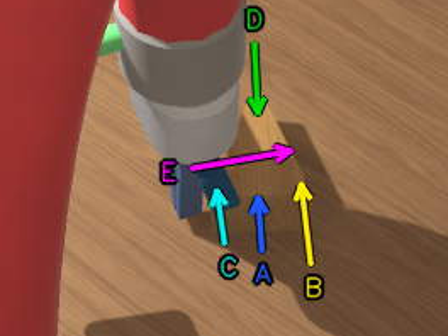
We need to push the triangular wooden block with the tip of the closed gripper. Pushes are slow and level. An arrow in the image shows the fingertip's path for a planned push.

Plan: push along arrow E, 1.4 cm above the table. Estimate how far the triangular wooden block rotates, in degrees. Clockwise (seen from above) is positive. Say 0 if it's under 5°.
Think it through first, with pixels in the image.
The push goes from (192, 168) to (290, 151).
In the image, it goes mostly right.
The center of mass is at (258, 174). Projected to the push's height, it's at (258, 179).
The push's line passes above the center of mass.
Pushing right, above the center of mass, turns it clockwise.
Answer: 46
